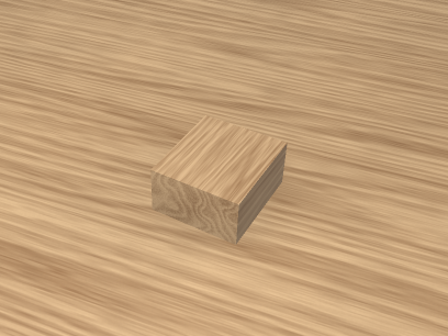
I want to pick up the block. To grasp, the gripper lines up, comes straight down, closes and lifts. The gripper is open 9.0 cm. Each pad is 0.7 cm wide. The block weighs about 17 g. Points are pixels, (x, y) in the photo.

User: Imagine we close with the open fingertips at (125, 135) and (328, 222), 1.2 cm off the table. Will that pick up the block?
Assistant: Yes
